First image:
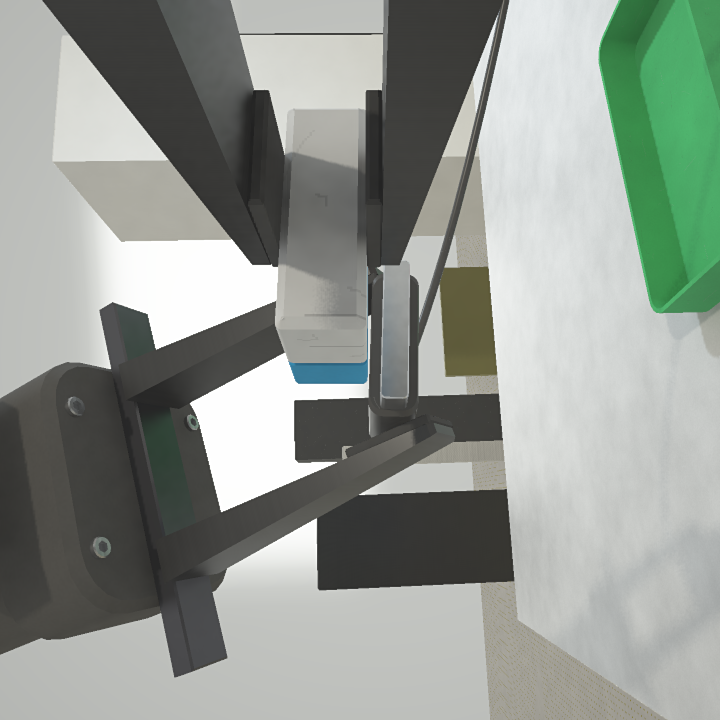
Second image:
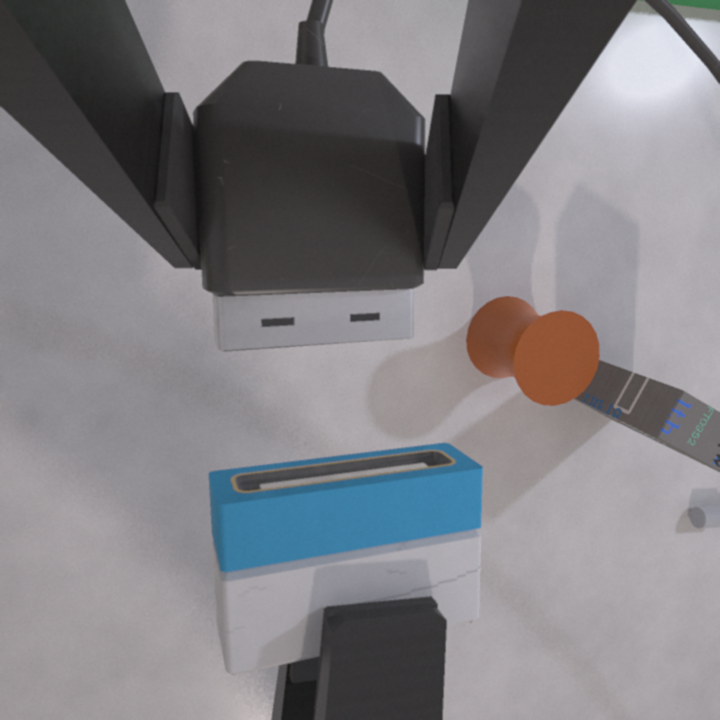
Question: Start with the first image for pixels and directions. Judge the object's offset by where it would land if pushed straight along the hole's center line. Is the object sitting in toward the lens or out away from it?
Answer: in
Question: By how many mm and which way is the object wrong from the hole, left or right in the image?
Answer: 11.3 mm right
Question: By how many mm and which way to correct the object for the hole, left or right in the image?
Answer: 11.3 mm left
